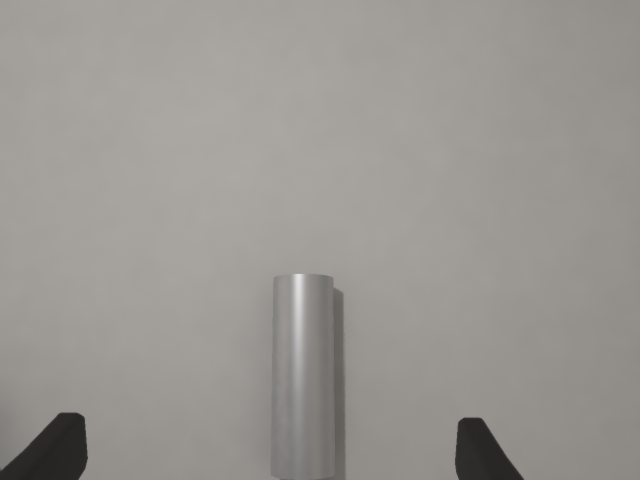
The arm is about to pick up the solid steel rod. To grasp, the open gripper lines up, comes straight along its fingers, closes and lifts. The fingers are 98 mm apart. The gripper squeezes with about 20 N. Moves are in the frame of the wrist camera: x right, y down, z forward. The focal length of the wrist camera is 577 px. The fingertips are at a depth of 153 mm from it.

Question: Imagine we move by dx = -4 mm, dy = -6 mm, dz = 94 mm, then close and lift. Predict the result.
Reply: It's held firmly, and lifts cleanly.

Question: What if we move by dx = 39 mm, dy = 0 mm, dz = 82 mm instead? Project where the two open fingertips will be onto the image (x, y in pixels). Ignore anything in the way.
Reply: (263, 369) and (503, 372)

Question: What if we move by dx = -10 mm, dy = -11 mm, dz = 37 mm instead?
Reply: (101, 365) and (398, 369)

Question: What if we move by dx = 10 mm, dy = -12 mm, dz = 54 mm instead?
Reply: (175, 352) and (448, 356)
